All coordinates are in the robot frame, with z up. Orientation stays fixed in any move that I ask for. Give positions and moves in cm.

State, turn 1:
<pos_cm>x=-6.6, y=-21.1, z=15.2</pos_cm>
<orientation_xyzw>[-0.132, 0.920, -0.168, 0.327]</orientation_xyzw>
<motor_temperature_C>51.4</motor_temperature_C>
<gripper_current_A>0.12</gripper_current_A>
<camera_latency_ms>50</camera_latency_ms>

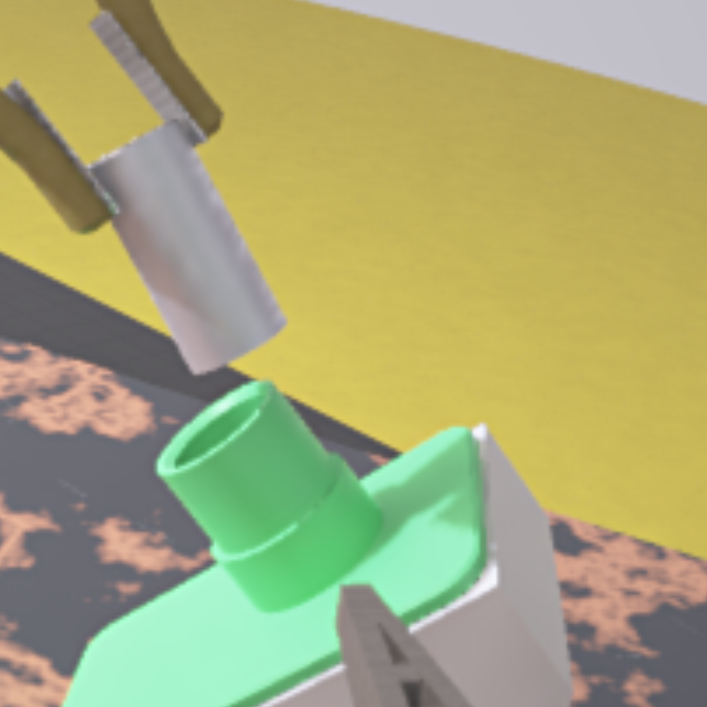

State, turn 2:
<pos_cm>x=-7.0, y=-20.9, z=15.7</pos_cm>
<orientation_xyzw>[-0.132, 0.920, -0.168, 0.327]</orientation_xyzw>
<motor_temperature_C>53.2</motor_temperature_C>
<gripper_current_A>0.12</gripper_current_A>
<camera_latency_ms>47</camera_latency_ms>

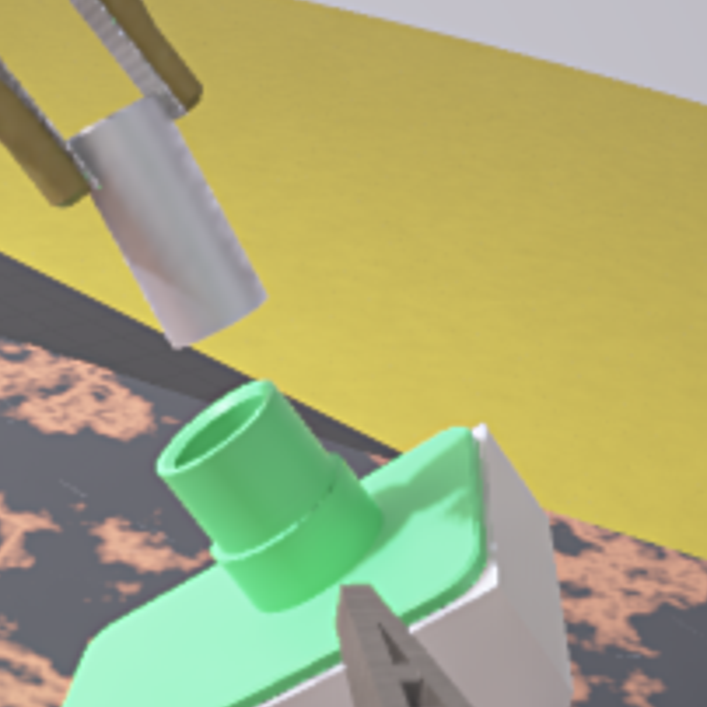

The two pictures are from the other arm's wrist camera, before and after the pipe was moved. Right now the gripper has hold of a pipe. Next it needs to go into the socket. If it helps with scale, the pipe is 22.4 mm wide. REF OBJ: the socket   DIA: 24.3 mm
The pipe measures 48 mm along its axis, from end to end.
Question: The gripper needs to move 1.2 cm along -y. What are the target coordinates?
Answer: x=-7.0, y=-22.1, z=15.7
